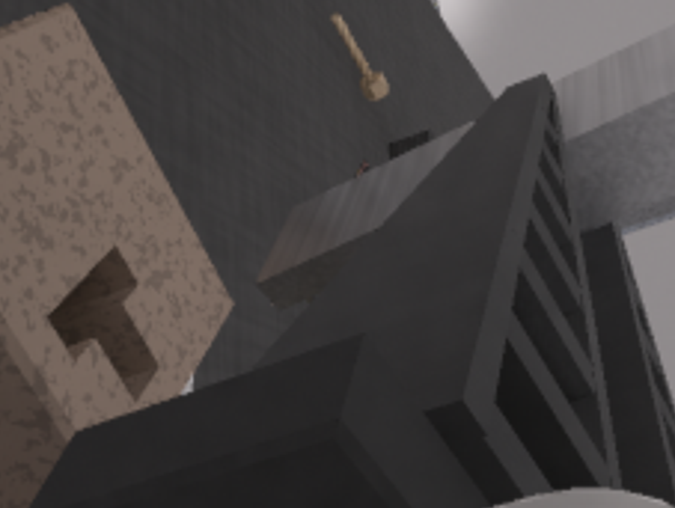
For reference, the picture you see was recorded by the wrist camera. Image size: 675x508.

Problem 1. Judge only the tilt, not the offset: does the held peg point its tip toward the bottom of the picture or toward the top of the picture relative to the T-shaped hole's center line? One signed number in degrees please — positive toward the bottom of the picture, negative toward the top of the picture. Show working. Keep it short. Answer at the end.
Tip at [309, 284]
50 mm back along its center line: [561, 171]
If it were straight, that would be at [581, 193]
The difference has a component of 27.4 px toward the top of the picture
At about 6.13 px/mm, that's 27.4 / 6.13 = 4.5 mm
Its rear end leans asin(4.5 / 50) = 5° that way, so its tip points toward the bottom of the picture
So: 5

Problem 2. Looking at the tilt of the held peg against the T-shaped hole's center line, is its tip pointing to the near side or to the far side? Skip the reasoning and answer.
far side

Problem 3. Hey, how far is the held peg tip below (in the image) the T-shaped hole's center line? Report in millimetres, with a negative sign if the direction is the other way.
2.7

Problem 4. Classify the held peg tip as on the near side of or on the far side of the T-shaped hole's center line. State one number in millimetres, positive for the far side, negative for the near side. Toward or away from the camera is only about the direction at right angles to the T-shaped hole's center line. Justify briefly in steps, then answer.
Tip at [309, 284], T-shaped hole at [116, 332]
Gap along the axis ≈ 31.8 mm
Pushed straight in, it lands at [141, 340]
Its miss has a component of 22.6 px to the far side
Scale that way ≈ 3.74 px/mm
Offset = 22.6 / 3.74 = 6.0 mm
So: 6.0

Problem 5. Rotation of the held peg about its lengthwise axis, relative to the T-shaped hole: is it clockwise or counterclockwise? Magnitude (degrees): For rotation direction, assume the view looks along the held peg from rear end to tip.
counterclockwise, 8°

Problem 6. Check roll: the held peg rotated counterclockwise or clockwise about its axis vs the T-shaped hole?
counterclockwise

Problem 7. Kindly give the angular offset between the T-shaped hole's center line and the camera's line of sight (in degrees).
56°

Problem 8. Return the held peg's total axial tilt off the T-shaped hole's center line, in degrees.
12°
